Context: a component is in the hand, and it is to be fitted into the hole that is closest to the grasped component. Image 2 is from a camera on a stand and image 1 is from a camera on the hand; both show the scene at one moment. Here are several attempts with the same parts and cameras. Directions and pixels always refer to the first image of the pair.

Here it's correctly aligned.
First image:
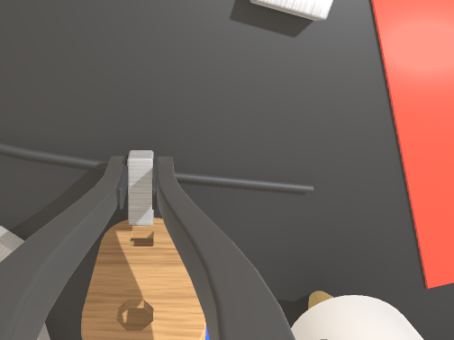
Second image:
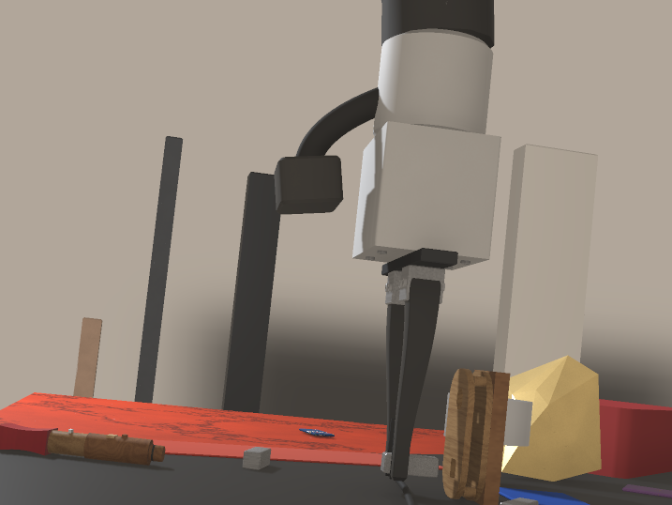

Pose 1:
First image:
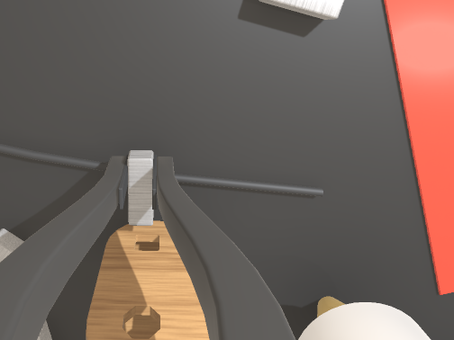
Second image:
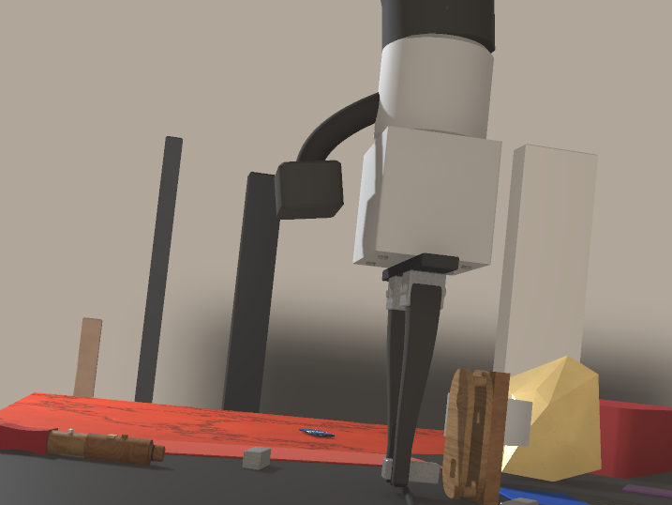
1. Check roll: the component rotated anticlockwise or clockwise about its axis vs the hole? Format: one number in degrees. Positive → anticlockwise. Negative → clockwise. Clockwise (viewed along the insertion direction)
0
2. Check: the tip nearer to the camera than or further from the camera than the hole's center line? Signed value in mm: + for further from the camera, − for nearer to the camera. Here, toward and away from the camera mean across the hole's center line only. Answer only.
+3
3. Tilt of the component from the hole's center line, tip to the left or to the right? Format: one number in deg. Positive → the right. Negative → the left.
0
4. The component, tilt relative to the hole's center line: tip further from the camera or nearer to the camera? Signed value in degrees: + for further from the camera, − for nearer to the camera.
0

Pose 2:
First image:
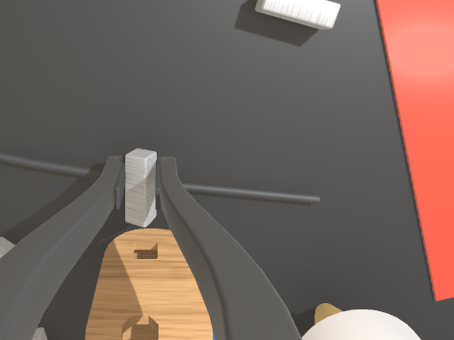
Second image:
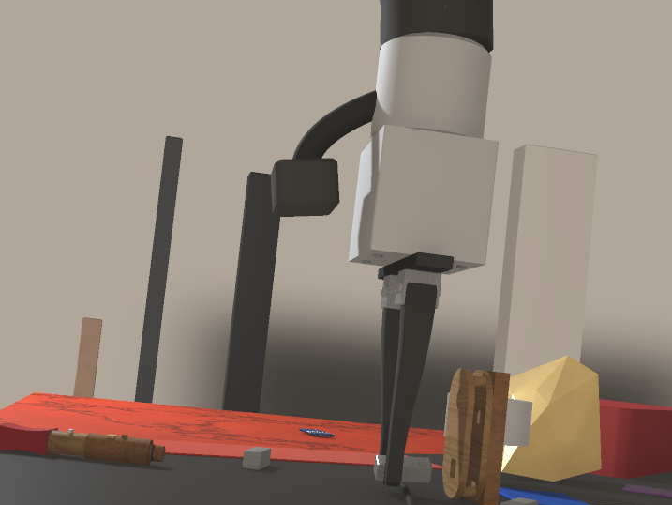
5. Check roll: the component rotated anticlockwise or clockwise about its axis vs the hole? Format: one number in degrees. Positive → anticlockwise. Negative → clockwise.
-26
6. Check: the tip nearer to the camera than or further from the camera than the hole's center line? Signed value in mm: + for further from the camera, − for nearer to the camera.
+2
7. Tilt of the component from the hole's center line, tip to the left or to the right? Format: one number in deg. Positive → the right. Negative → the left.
-1
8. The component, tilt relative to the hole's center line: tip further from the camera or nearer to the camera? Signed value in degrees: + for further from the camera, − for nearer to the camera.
-2

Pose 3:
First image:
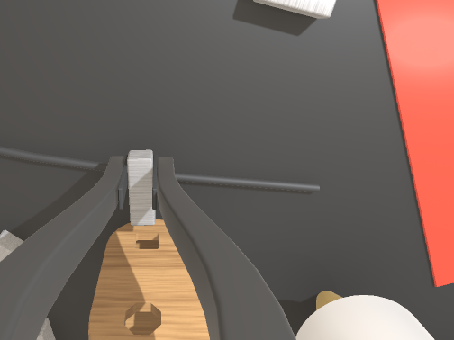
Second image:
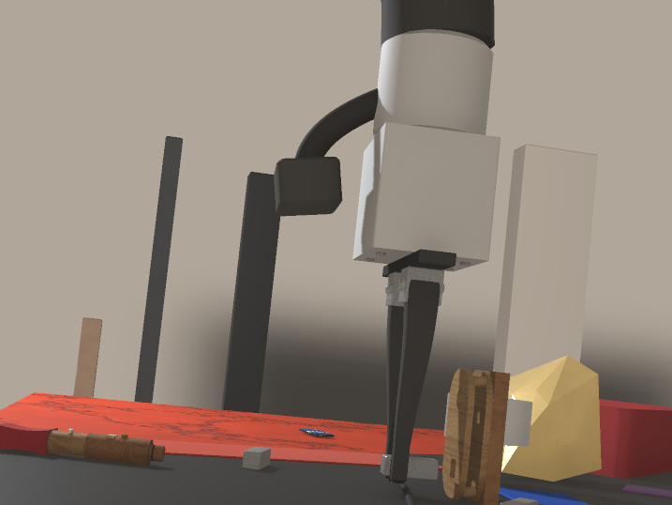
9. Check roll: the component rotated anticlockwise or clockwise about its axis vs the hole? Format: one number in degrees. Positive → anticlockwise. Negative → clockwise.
0
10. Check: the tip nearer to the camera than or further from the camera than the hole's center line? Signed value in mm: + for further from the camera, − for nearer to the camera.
+1
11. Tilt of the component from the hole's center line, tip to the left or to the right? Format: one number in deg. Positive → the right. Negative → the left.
+1
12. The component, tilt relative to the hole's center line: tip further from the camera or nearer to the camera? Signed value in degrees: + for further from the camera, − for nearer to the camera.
0

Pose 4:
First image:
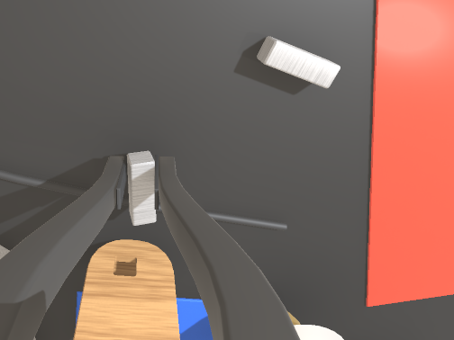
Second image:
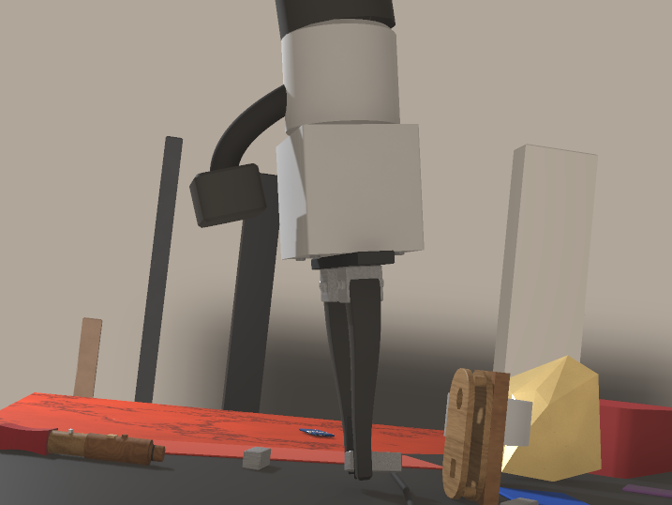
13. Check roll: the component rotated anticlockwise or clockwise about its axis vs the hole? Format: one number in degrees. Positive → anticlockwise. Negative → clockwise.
+12
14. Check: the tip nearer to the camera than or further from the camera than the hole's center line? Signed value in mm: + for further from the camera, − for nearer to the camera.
0
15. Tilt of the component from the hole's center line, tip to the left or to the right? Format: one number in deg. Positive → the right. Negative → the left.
+7
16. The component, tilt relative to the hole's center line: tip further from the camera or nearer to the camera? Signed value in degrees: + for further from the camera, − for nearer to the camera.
-2
